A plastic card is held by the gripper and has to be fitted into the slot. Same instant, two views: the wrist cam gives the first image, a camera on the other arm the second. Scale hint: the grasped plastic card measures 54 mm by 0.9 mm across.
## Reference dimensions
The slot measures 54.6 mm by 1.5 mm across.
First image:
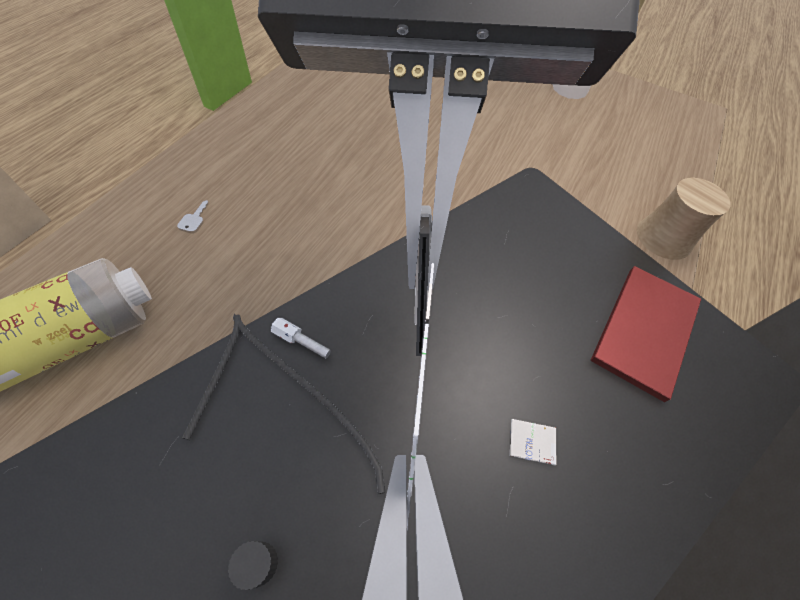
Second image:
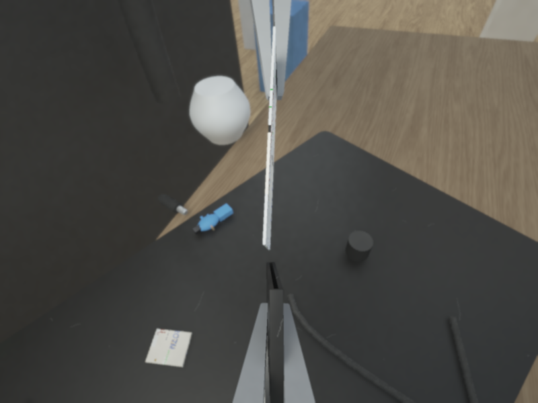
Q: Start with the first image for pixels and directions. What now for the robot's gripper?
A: Tilt the plastic card's rear end 3.4° right and 7.4° toward the camera, pivoting on its tip. Twist it 3.4° counterclockwise, as seen from its rear end. Move the plastic card 1.8 mm left and 6.6 mm toward the camera. Then slide it straight in.
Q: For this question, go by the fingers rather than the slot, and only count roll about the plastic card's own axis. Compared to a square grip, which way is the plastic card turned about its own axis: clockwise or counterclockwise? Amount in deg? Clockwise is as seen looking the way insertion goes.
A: 4.7° clockwise
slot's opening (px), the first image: [422, 298]
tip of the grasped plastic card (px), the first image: [426, 321]
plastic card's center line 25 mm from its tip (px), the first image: [422, 358]
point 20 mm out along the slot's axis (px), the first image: [422, 317]
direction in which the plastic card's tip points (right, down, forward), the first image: [0.11, -0.49, 0.86]
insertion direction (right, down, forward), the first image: [0.05, -0.38, 0.92]
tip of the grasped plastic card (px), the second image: [267, 248]
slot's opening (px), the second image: [272, 272]
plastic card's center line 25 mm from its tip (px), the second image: [269, 191]
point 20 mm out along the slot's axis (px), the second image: [272, 222]
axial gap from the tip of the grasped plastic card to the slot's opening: 9.2 mm
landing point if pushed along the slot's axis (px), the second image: [267, 269]
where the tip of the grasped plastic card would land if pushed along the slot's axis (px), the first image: [426, 312]
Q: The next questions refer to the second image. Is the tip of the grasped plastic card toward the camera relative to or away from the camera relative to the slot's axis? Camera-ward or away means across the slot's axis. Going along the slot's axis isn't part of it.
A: away
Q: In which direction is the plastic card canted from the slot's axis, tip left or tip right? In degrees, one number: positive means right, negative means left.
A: -2.9
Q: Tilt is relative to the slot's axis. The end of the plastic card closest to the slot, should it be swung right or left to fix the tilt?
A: It should be swung right.
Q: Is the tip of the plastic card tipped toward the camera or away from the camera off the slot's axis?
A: toward
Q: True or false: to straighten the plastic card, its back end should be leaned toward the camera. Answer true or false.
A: true
